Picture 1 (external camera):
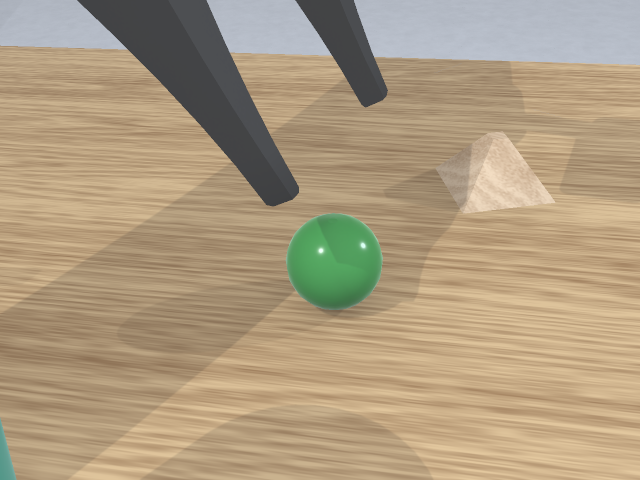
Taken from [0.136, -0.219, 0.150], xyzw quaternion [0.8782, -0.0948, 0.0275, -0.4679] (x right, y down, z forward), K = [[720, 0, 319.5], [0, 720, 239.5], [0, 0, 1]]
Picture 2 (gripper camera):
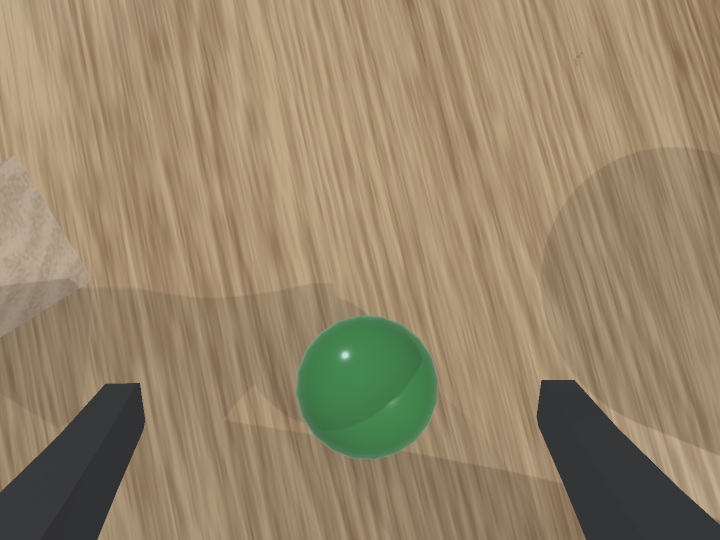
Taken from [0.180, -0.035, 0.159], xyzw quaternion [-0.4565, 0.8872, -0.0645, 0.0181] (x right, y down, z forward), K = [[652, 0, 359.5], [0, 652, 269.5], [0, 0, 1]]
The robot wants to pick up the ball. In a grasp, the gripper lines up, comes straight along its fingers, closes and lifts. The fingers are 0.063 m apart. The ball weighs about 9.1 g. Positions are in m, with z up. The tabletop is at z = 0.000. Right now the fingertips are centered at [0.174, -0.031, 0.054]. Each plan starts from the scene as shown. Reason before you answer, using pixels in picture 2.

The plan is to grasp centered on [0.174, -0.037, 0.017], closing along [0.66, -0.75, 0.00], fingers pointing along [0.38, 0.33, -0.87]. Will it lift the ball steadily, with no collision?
Open fingertips: [331, 524] and [398, 235]
Their height above the table: 0.017 m
Way in: clear.
The fingers overlap it by 0.014 m from their tips.
Width at the pads: 0.030 m
Once gripped, the pads press on it about 15° from head-on.
Weight: about 9.1 g
Center of mass: [367, 386]
The pads can hold that.
Answer: Yes

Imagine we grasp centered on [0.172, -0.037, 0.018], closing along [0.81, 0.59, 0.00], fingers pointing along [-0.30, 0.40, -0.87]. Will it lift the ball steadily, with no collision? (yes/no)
Open fingertips: [231, 335] and [511, 428]
Their height above the table: 0.018 m
Way in: clear.
The fingers overlap it by 0.012 m from their tips.
Width at the pads: 0.029 m
Once gripped, the pads press on it about 15° from head-on.
Weight: about 9.1 g
Center of mass: [367, 386]
The pads can hold that.
Answer: yes
